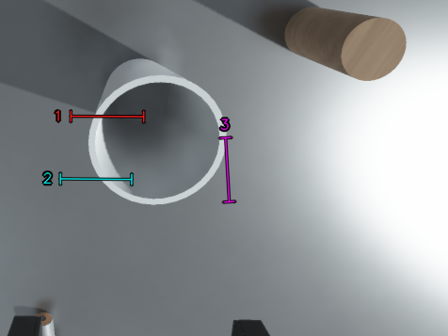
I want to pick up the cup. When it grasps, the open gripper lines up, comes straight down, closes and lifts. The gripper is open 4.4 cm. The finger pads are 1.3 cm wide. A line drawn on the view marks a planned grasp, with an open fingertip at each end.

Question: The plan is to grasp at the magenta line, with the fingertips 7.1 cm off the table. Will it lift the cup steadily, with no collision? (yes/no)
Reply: no
